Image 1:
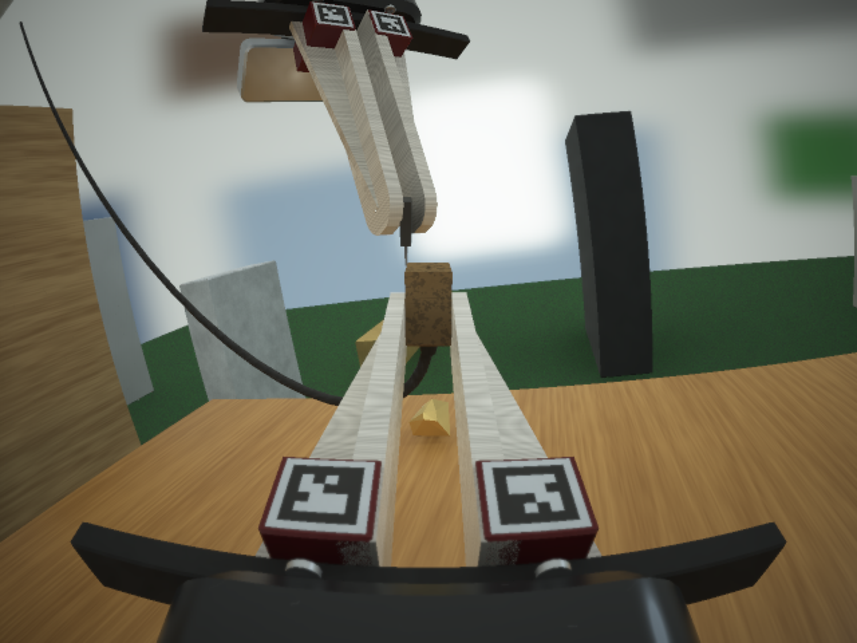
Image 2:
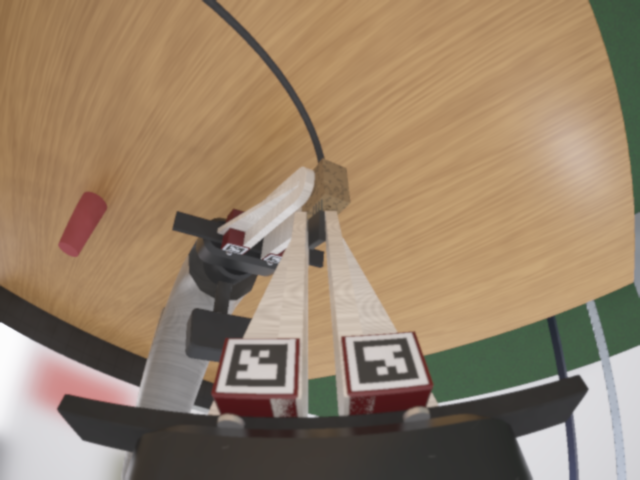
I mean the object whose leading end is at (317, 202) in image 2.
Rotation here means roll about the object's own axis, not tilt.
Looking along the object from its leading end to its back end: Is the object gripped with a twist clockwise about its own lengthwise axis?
no

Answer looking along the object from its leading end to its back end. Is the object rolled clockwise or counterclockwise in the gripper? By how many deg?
counterclockwise, 32°
